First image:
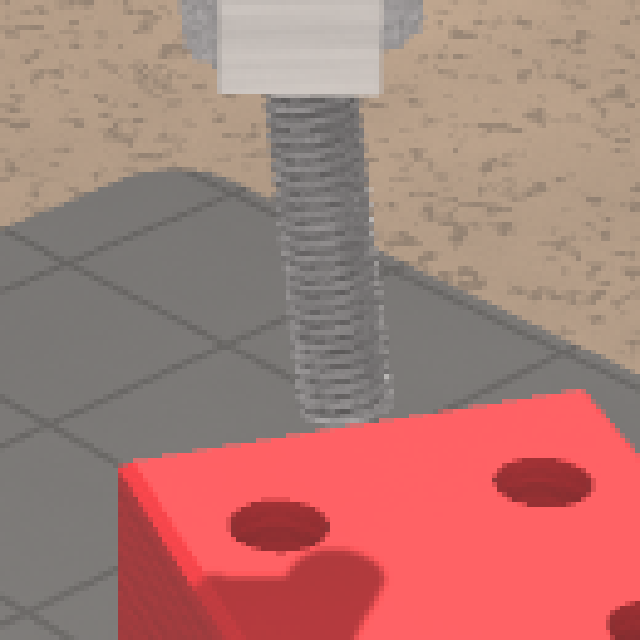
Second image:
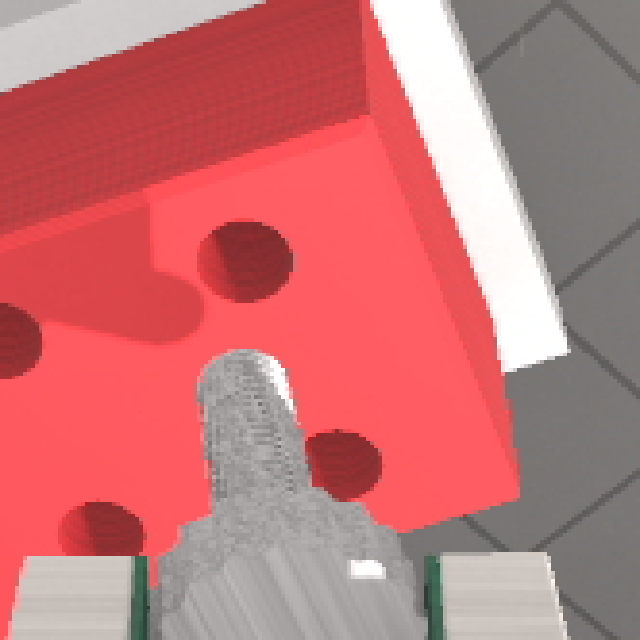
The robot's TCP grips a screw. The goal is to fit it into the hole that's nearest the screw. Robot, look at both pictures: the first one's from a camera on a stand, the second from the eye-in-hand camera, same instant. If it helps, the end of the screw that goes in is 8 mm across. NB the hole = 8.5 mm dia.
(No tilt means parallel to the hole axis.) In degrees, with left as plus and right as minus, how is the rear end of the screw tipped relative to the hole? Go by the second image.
-5°
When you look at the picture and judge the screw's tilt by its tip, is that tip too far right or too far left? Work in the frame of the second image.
The tip is too far left.
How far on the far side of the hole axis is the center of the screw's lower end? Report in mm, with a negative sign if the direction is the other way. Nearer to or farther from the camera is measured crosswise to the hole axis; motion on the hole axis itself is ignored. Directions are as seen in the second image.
5.3
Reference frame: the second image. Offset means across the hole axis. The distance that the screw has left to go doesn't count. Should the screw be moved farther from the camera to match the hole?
No
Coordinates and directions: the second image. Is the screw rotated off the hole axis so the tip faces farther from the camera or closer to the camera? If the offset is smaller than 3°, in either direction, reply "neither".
farther
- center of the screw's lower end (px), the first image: (346, 407)
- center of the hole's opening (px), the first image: (278, 525)
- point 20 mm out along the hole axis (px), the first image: (282, 314)
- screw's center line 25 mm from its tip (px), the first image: (314, 123)
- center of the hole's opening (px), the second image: (244, 262)
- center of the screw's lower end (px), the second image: (242, 388)
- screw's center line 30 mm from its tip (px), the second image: (277, 582)
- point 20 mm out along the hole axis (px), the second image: (241, 394)
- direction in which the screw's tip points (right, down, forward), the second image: [-0.08, -0.43, 0.90]
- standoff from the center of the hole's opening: 11.5 mm
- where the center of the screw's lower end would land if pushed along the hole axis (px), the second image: (244, 313)
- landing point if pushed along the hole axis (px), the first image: (343, 528)
